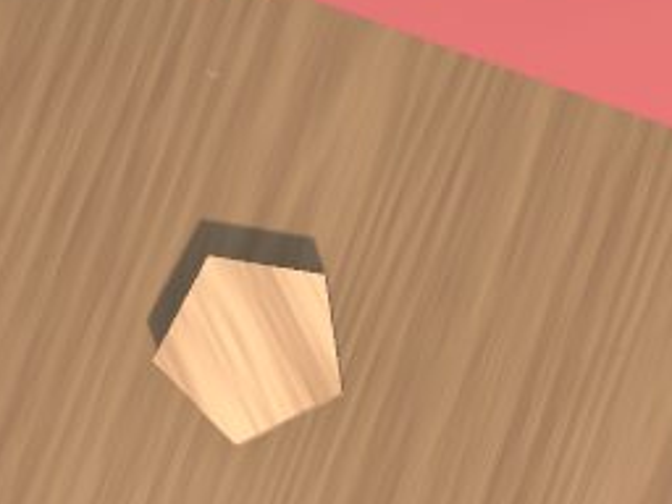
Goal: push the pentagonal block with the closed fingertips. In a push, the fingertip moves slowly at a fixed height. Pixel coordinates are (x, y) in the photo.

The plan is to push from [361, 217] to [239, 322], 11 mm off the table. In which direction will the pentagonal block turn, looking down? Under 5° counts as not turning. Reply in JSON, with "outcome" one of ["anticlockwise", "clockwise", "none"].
{"outcome": "anticlockwise"}
